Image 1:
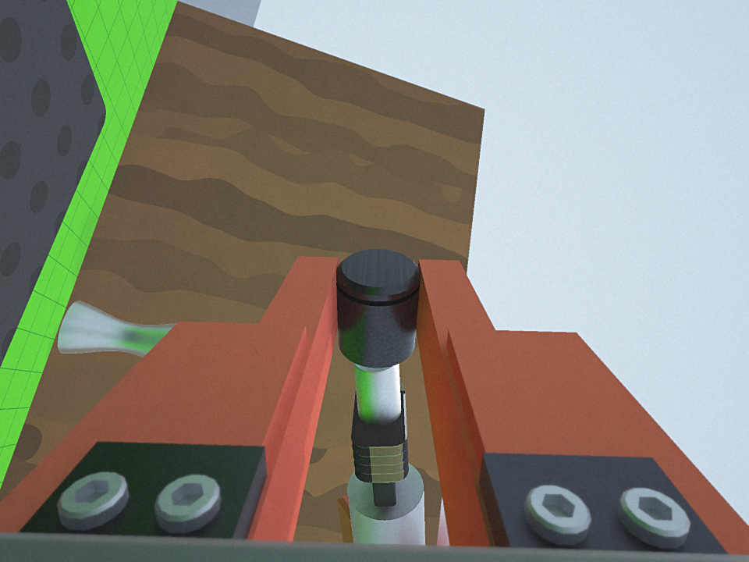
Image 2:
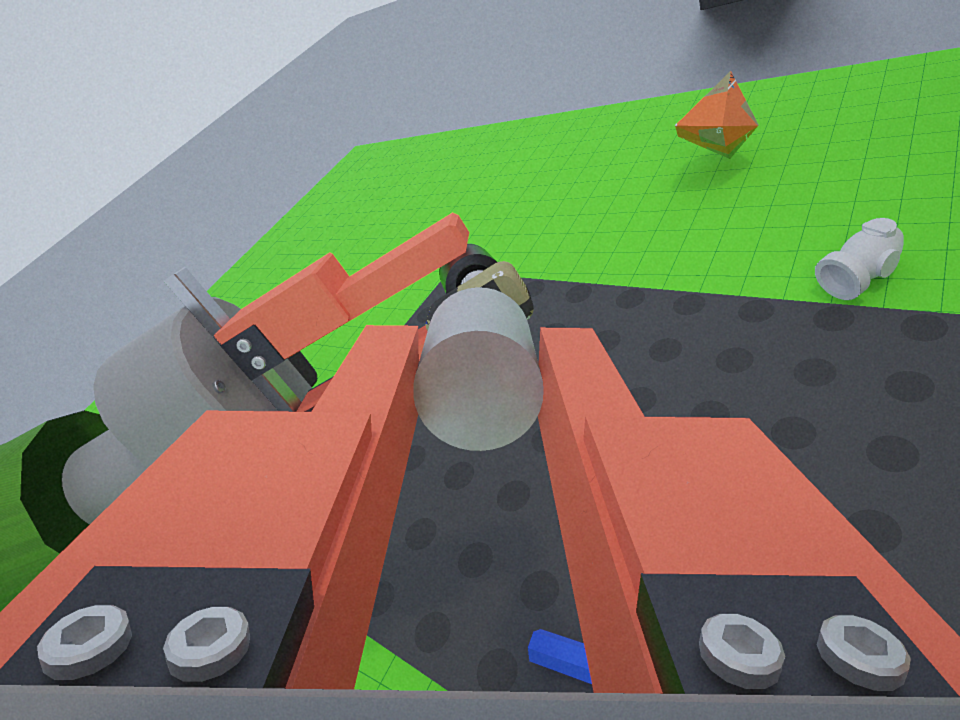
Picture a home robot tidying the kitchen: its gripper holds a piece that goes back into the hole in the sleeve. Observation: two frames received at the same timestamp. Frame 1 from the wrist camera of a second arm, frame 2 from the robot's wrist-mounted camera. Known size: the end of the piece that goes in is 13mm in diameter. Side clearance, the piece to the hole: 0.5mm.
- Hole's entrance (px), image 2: [476, 285]
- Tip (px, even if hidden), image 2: [479, 289]
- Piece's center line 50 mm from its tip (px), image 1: [385, 485]
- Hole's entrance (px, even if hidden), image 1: [376, 341]

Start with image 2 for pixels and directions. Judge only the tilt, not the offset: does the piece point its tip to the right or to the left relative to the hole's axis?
Right

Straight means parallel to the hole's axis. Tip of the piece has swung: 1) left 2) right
2
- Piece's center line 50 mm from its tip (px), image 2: [479, 337]
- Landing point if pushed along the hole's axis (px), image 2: [476, 285]
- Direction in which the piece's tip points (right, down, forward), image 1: [-0.06, -0.91, -0.42]
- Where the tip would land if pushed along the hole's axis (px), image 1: [376, 341]
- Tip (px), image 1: [375, 358]
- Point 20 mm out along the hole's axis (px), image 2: [486, 299]
